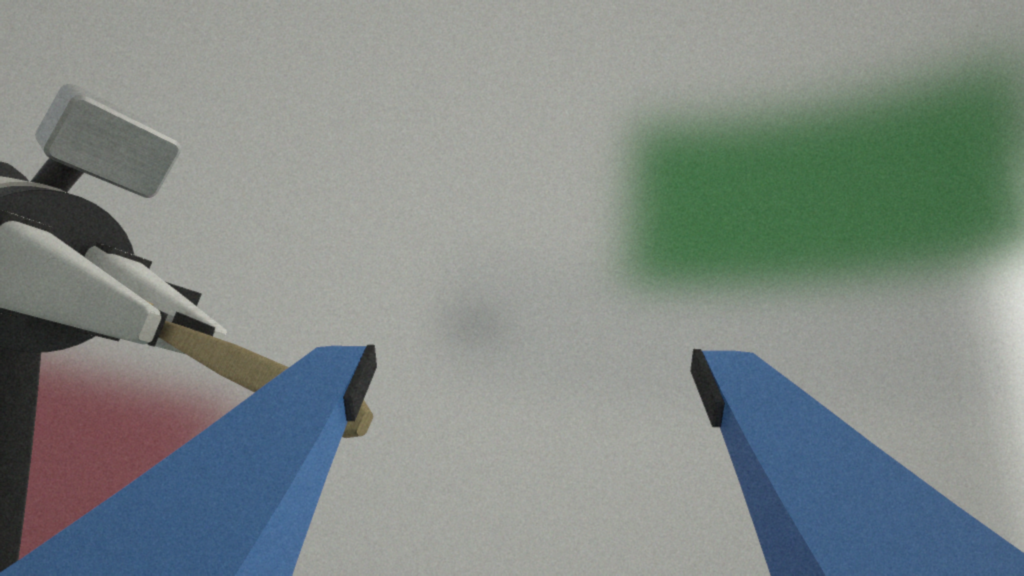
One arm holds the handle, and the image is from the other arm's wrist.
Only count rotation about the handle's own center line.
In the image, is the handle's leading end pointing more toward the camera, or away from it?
Toward

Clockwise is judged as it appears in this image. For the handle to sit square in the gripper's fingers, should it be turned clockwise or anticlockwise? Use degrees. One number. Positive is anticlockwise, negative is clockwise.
7
